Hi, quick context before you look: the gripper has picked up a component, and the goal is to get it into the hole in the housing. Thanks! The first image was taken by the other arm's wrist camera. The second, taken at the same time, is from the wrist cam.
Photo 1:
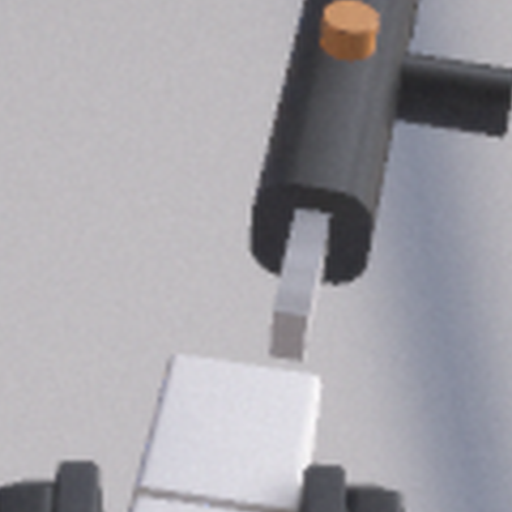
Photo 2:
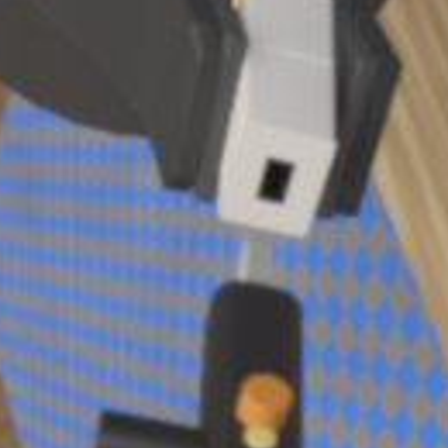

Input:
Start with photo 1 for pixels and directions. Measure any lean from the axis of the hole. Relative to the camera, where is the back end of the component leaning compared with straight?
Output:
Toward the camera
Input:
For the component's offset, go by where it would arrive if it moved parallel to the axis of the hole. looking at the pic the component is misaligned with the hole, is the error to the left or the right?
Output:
to the right
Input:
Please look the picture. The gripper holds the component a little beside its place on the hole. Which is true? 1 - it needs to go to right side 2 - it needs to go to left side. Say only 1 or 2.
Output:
2
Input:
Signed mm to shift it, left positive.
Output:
1.9 mm
